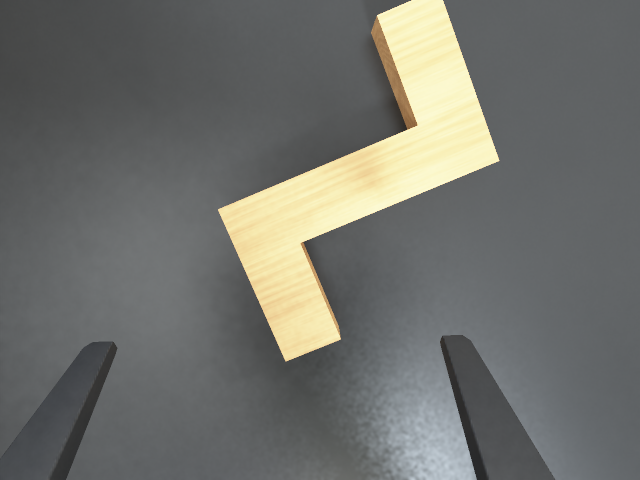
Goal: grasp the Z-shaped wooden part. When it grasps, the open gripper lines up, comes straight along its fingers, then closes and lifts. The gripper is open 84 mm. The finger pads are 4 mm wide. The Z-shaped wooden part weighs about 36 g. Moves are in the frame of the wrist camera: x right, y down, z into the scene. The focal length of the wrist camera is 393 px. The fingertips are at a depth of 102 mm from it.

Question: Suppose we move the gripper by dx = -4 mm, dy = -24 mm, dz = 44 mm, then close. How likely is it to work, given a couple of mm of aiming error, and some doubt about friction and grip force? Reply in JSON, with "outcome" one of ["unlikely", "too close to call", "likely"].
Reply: {"outcome": "too close to call"}

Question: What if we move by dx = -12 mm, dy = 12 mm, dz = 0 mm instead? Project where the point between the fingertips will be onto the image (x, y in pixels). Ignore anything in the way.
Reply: (233, 386)

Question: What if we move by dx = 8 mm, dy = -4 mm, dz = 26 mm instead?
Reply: (311, 310)
